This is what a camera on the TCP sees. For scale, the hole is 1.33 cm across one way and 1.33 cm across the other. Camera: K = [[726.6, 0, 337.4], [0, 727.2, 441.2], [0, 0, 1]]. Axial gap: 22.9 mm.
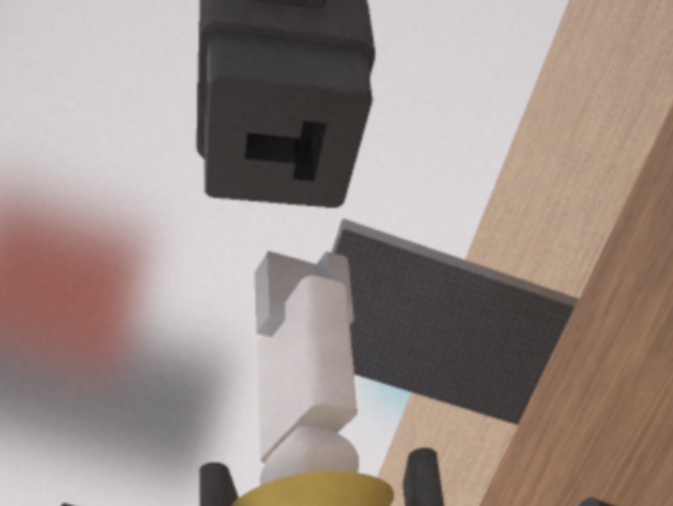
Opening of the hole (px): (283, 149)
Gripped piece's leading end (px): (295, 269)
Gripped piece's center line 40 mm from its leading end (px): (309, 490)
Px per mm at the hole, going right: 5.7
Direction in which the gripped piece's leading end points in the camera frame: [-0.07, -0.90, 0.43]
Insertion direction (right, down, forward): [-0.07, -0.90, 0.43]
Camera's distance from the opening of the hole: 13.8 cm
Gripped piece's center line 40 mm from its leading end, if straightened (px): (309, 490)
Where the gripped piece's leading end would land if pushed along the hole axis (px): (289, 168)
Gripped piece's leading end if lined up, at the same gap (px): (289, 252)
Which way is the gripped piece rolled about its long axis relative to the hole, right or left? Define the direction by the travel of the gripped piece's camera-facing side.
Right
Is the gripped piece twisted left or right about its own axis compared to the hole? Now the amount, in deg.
Right, 16°
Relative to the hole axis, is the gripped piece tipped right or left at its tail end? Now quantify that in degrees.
0°
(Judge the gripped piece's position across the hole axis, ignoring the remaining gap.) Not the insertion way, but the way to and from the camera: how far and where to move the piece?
4.2 mm closer to the camera
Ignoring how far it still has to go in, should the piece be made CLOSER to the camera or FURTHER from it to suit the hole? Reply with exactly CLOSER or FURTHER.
CLOSER
